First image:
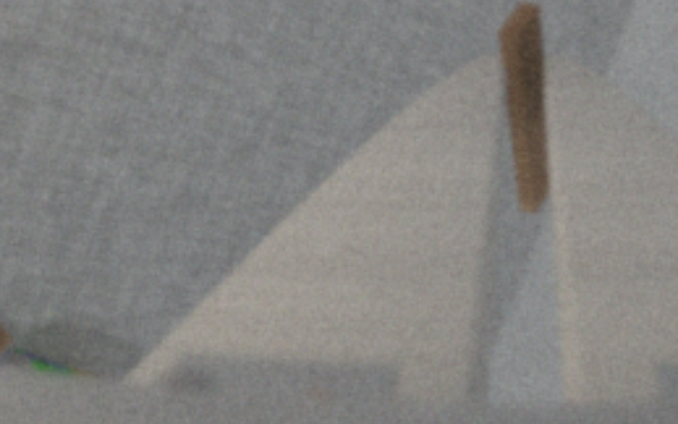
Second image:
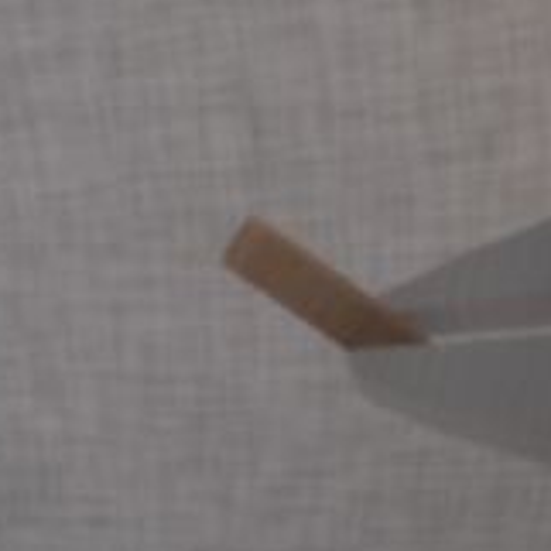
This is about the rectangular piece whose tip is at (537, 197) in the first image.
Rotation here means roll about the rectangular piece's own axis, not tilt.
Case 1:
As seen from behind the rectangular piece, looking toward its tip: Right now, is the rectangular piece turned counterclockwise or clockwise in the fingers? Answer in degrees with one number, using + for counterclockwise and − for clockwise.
-27.4
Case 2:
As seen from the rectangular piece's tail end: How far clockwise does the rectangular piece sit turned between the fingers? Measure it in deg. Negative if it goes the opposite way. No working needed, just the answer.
27.4
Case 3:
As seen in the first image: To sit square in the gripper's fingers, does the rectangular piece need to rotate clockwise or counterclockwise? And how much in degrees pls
27.4 degrees counterclockwise
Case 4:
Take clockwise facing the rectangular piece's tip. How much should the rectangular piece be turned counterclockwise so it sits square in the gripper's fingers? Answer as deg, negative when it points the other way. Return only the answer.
-27.4
